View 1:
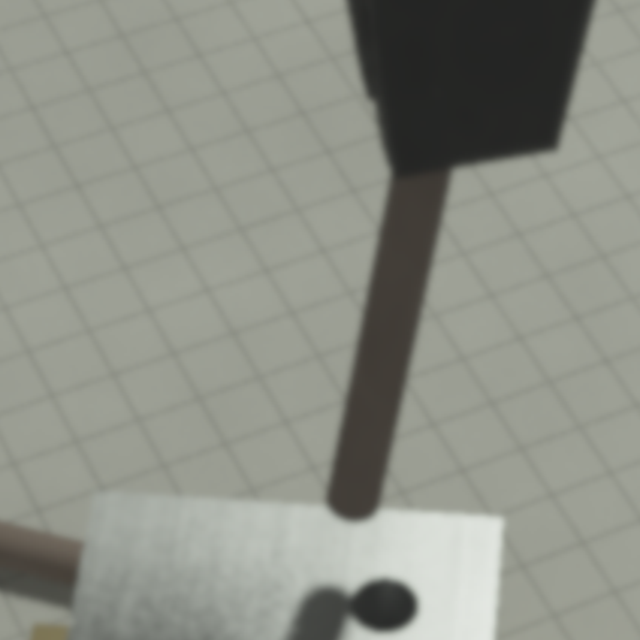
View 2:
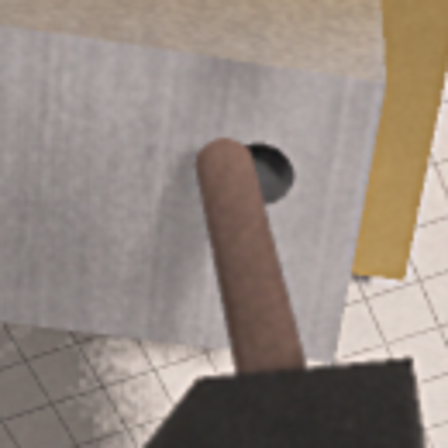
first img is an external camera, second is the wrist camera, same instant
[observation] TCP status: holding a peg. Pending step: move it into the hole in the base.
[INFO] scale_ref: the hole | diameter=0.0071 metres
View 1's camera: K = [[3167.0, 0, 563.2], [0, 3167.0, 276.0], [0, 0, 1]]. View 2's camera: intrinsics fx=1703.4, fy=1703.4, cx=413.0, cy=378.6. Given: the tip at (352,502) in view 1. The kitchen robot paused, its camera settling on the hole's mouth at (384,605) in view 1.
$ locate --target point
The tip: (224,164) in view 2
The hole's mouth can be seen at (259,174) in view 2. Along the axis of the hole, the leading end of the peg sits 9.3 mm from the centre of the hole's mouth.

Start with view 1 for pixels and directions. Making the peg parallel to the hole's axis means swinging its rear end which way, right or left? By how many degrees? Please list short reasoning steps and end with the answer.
Tip at (352,502)
30 mm back along its center line: (398,283)
If it were straight, that would be at (351,296)
The difference has a component of 46.8 px right
At about 10.95 px/mm, that's 46.8 / 10.95 = 4.3 mm
Its rear end leans asin(4.3 / 30) = 8° that way, so its tip points left
Answer: Left, 8°
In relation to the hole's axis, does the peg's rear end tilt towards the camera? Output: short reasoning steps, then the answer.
If it were straight, the peg would be seen about 39° from end-on
It's seen about 43° from end-on
Its rear end leans 43 - 39 = 4° away from the camera, so its tip points towards the camera
Answer: No
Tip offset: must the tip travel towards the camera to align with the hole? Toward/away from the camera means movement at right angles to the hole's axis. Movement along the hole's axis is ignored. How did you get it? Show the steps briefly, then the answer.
View 1: tip at (352,502), hole at (384,605)
View 2: tip at (224,164), hole at (259,174)
Let g be the gap along the axis, d the offset away from view 1's camera, and s the offset to the right in view 1
s ≈ -3.2 mm
In view 1 it looks 10.1 mm out along the axis: 0.6 g + 0.8 d + 0.01 s = 10.1
In view 2 it looks -0.7 mm out along the axis: 0.46 g - 0.89 d - 0.03 s = -0.7
Solving: g = 9.3 mm, d = 5.7 mm
Answer: Yes
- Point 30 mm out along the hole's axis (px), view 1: (386,409)
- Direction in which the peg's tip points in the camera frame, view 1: [-0.19, 0.72, 0.67]
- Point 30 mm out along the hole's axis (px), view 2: (246,334)
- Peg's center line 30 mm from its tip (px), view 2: (258,315)
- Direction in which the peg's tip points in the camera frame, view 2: [-0.19, -0.51, 0.84]
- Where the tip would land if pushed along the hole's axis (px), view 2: (229,121)
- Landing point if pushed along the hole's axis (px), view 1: (352,560)
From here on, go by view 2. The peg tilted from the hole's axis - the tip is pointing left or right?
Left
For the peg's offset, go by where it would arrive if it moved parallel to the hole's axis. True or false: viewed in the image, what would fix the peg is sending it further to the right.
True
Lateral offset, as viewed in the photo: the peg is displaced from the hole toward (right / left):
Left
